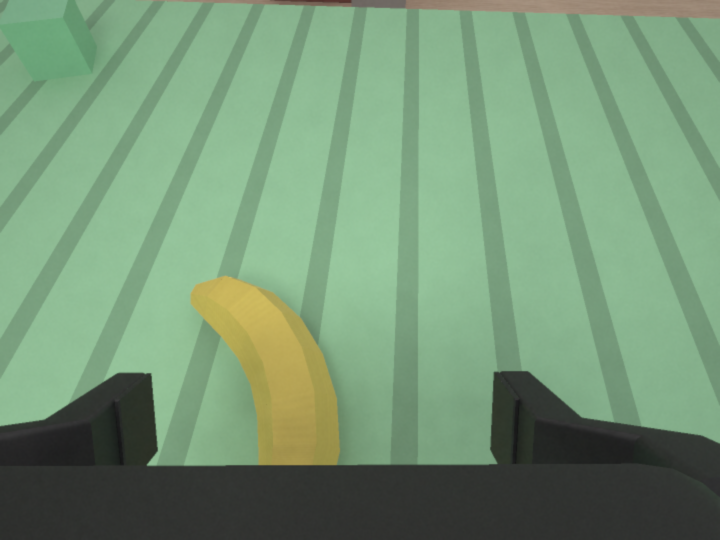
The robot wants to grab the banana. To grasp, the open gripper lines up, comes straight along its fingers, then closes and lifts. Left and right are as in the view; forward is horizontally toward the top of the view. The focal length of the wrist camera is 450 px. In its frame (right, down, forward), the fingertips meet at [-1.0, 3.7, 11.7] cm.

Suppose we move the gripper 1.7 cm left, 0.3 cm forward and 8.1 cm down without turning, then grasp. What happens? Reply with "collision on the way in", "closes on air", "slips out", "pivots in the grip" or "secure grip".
secure grip

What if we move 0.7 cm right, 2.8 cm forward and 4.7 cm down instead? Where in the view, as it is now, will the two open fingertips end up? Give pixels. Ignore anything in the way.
[239, 379] and [468, 378]

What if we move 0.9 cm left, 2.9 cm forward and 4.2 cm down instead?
[195, 370] and [428, 369]
